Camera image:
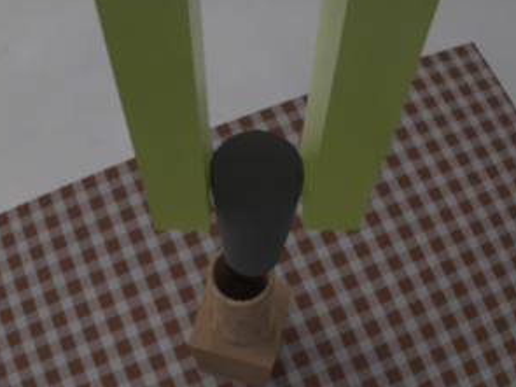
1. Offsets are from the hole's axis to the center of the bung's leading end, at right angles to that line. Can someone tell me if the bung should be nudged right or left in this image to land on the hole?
It should be nudged left.
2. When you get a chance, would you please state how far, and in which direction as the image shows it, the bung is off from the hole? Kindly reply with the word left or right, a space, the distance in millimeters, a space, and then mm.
right 2.4 mm
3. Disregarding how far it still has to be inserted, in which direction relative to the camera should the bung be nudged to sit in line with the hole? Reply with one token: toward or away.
away
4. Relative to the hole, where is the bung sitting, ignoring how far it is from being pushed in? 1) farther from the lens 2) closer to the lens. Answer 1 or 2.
2
